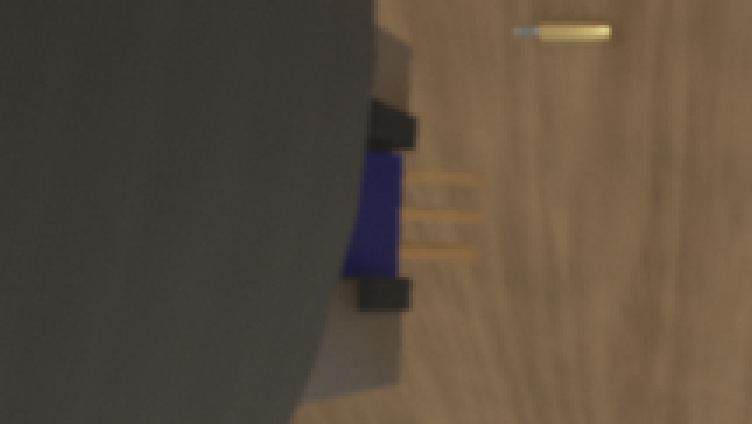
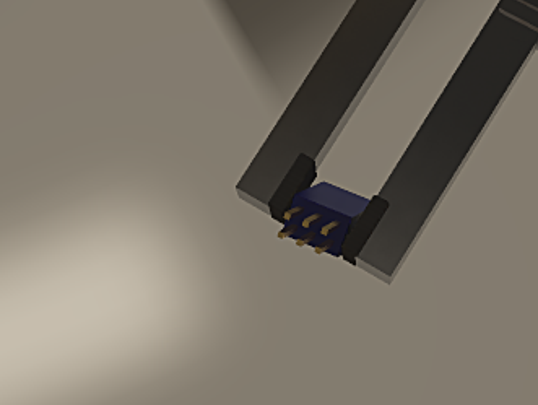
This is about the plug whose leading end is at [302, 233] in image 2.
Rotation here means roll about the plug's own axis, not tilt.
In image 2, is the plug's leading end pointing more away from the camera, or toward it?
toward

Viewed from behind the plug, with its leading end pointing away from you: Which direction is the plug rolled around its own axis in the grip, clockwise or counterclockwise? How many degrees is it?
clockwise, 8 degrees

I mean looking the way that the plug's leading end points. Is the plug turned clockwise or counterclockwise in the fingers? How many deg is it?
clockwise, 8 degrees

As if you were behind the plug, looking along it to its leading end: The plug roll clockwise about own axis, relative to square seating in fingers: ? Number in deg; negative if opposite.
8
